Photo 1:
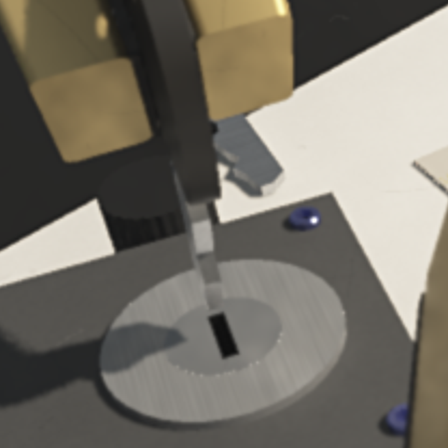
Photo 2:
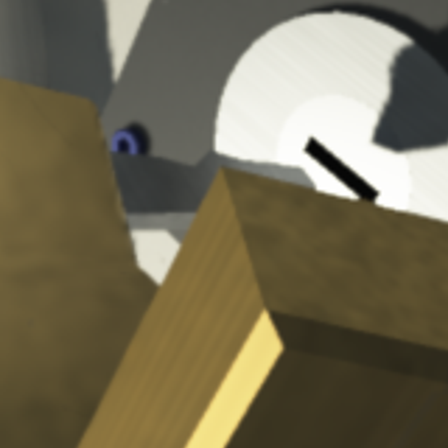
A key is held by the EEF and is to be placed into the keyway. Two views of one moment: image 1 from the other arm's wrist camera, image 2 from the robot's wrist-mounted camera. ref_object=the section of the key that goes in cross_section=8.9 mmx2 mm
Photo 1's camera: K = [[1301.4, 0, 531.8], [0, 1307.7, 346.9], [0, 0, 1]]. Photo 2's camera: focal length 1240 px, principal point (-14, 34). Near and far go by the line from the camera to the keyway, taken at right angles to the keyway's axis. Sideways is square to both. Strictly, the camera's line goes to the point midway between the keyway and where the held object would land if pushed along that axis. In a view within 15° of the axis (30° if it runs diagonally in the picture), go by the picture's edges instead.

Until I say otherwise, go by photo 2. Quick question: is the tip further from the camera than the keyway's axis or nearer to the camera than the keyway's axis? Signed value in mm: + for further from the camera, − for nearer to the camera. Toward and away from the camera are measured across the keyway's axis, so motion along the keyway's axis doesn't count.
0.0

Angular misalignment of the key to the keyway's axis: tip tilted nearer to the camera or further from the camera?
Nearer

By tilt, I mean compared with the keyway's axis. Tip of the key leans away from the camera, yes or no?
No

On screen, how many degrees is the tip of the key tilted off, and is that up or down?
14°, down

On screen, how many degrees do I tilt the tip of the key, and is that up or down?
14°, up
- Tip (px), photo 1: (213, 300)
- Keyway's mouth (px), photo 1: (223, 335)
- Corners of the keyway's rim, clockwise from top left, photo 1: (207, 316), (223, 311), (240, 354), (222, 359)
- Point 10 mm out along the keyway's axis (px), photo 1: (205, 273)
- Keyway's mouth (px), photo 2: (340, 170)
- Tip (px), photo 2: (306, 183)
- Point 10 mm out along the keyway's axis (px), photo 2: (277, 192)
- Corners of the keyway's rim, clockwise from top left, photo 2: (311, 133), (382, 192), (371, 209), (301, 150)
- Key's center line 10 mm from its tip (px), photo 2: (216, 185)
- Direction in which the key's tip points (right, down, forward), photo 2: [0.92, 0.03, 0.40]
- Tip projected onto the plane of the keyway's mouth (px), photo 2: (341, 171)
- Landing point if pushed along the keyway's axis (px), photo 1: (223, 334)

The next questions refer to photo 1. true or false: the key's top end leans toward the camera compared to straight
true

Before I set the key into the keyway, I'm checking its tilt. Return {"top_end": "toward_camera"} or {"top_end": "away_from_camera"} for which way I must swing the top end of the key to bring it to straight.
{"top_end": "away_from_camera"}
